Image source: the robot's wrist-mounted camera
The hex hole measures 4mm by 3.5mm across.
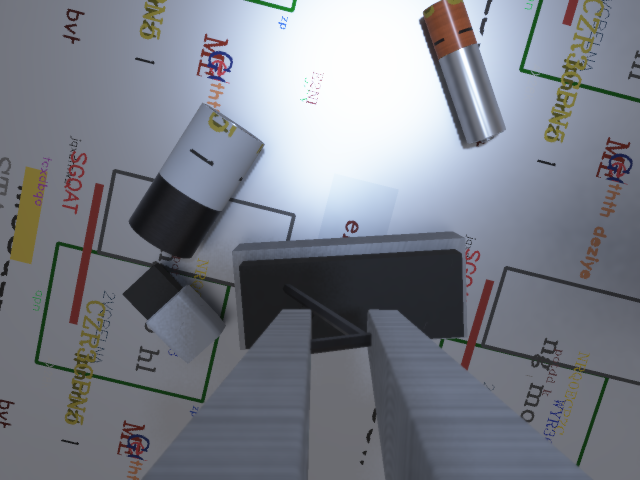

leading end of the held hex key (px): (287, 288)
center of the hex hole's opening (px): (308, 315)
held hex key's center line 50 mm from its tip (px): (354, 332)
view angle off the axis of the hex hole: 16.0°
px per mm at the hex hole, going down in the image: 2.9
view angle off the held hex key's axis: 21.7°
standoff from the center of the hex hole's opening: 12.6 mm
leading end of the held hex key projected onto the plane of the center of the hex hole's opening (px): (289, 279)
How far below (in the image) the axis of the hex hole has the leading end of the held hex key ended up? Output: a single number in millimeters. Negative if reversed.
-12.5
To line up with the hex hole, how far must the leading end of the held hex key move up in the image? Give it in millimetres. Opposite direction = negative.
-12.5
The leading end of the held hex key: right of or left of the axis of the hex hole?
left
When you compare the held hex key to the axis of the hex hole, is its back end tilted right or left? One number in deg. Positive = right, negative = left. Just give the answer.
21.6
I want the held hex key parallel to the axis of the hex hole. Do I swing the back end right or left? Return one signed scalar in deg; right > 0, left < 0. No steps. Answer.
-21.6
